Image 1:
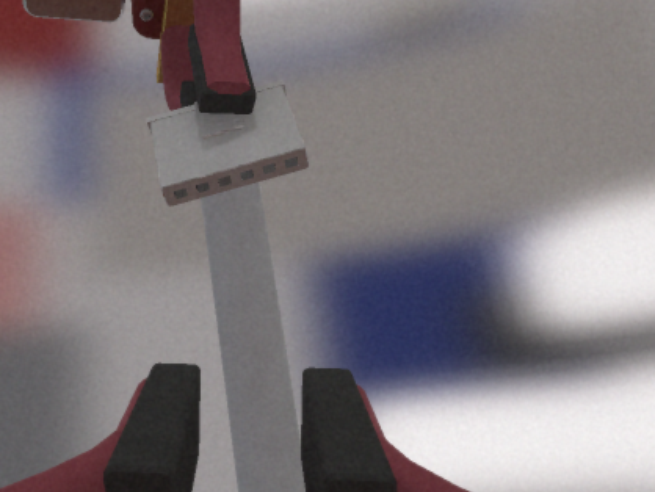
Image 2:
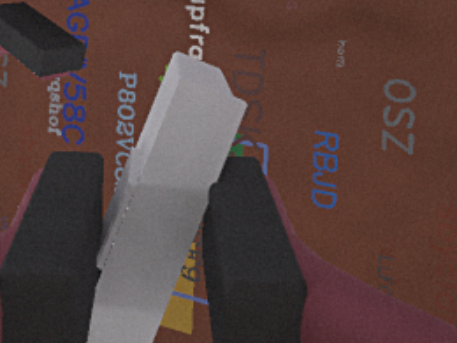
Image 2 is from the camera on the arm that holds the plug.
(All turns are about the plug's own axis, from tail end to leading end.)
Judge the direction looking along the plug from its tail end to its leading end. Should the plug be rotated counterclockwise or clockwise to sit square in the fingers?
counterclockwise

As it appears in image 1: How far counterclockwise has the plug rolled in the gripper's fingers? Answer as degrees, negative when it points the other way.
+21

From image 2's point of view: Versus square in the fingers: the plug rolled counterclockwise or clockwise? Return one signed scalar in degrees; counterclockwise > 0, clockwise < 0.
-21

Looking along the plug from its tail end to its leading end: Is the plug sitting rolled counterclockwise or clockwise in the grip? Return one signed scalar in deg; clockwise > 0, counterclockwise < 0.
+21
